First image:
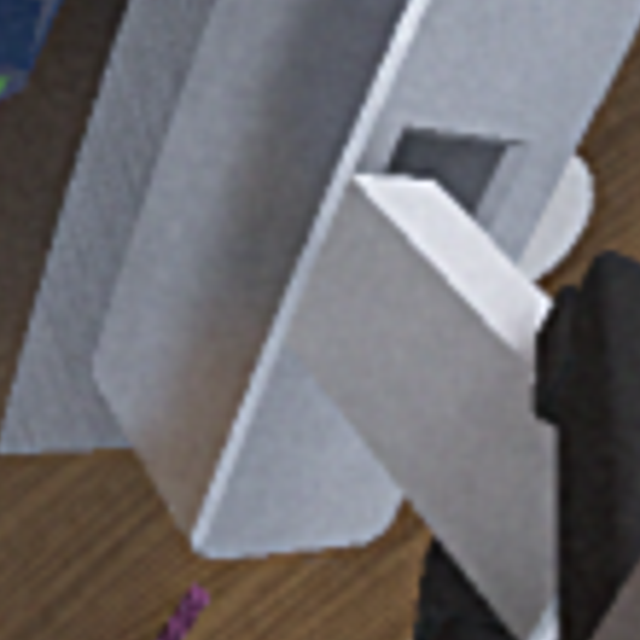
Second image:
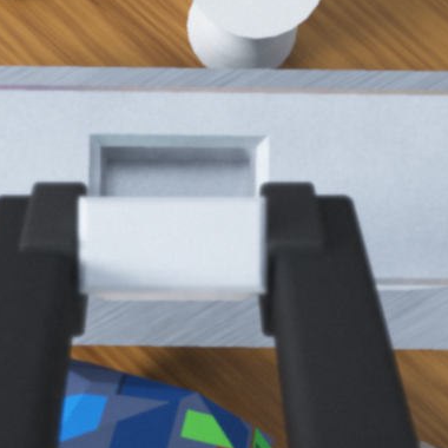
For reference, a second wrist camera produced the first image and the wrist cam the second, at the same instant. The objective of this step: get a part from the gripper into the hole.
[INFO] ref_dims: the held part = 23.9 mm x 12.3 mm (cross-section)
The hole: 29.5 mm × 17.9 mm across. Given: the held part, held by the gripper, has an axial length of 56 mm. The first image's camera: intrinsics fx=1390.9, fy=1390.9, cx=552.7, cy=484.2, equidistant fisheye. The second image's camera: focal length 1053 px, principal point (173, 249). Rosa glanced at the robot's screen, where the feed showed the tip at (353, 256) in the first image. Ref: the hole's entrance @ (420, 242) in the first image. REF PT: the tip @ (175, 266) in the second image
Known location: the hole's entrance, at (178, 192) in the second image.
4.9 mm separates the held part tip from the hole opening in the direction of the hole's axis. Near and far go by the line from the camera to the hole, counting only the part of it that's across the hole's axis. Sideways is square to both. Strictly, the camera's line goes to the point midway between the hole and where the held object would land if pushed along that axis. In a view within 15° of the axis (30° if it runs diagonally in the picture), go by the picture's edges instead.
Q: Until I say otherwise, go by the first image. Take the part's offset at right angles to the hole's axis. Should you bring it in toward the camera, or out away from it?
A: Out away from it

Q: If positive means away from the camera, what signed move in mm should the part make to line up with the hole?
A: +11.6 mm

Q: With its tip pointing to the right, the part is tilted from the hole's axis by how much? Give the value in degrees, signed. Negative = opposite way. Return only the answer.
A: -1

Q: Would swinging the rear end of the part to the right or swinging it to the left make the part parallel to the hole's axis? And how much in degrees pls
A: Left, 1°

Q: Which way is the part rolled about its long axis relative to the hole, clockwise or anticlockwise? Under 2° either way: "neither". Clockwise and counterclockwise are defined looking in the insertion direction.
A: neither

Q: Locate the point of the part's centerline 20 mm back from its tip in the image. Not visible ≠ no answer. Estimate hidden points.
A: (436, 351)

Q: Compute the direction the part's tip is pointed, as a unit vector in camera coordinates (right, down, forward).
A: [-0.56, -0.65, 0.51]

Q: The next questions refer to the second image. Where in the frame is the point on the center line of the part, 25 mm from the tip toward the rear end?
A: (174, 258)

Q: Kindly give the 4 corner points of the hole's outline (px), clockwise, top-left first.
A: (99, 144), (257, 146), (256, 241), (98, 239)

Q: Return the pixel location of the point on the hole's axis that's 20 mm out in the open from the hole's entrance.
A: (178, 179)

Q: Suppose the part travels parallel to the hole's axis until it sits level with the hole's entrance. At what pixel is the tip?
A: (175, 267)

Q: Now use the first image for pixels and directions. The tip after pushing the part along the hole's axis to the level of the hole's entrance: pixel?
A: (335, 235)

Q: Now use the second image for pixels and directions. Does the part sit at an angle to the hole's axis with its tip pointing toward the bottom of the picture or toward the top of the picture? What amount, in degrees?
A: Down, 1°
